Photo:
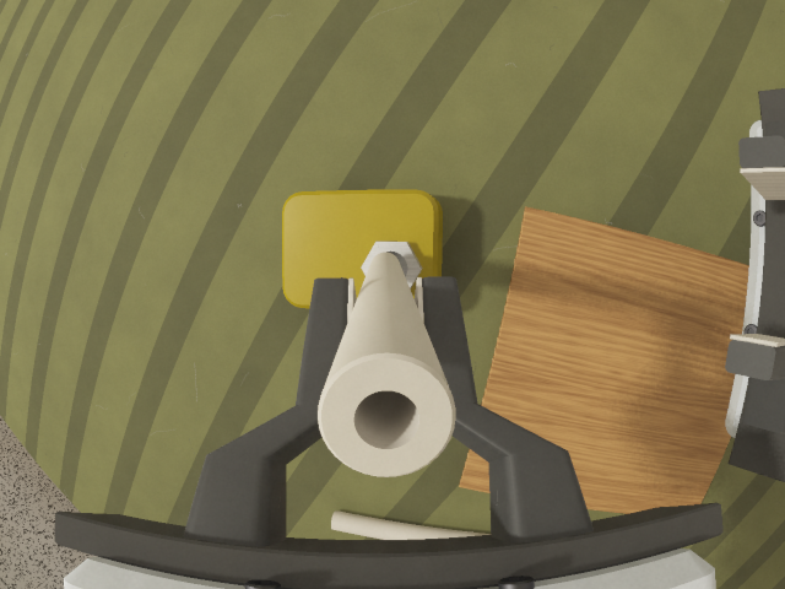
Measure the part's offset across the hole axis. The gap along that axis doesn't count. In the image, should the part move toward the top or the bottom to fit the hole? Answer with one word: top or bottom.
bottom
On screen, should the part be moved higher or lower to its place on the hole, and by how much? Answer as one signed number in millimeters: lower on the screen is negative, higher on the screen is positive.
-1.2 mm
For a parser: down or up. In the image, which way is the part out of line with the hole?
up
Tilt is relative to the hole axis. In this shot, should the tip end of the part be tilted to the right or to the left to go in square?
It should be tilted to the right.
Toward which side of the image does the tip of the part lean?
Left
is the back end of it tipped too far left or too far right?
right
